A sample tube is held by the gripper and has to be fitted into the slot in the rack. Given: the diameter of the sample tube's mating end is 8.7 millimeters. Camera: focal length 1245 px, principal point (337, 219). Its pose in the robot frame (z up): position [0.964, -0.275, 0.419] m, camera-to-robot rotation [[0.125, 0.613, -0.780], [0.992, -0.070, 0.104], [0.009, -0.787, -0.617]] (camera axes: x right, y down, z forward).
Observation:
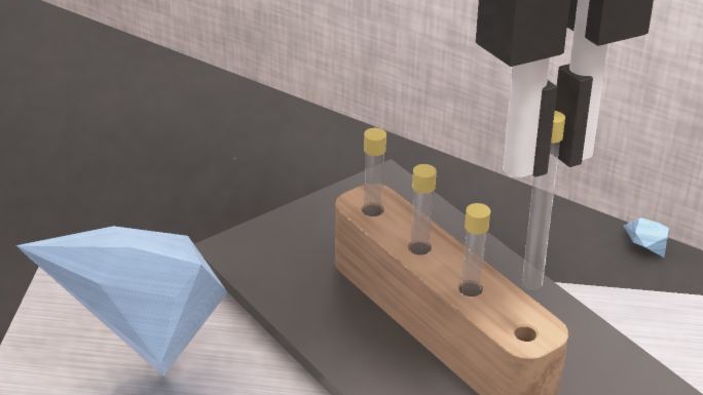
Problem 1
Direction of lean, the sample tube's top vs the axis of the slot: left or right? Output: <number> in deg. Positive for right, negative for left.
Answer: -1
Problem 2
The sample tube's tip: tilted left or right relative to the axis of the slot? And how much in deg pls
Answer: right, 1°
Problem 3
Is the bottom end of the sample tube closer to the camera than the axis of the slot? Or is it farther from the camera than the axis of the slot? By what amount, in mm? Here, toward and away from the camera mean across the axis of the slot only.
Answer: farther, 1.0 mm
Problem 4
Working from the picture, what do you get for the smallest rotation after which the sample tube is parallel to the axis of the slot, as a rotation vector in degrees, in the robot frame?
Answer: [1, 5, 0]
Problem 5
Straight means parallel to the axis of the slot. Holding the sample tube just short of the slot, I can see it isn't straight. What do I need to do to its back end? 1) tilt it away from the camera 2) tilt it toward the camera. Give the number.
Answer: 2
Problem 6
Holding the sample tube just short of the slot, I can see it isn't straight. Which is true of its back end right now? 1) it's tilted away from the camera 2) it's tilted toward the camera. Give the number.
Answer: 1
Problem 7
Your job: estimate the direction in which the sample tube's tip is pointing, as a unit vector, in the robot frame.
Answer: [0.09, -0.01, -1.00]
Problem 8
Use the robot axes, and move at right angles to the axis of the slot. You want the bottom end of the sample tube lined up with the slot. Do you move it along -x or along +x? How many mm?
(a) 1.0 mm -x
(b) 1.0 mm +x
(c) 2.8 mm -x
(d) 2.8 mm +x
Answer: b
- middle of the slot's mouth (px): (525, 332)
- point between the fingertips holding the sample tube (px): (548, 163)
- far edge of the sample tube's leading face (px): (532, 279)
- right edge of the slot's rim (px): (536, 334)
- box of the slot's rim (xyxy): [514, 325, 536, 340]
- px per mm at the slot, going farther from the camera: 1.6
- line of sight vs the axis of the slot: 47°
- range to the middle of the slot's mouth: 55.1 cm
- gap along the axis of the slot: 27.1 mm
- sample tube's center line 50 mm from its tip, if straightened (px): (545, 189)
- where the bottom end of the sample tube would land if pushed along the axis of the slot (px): (525, 331)
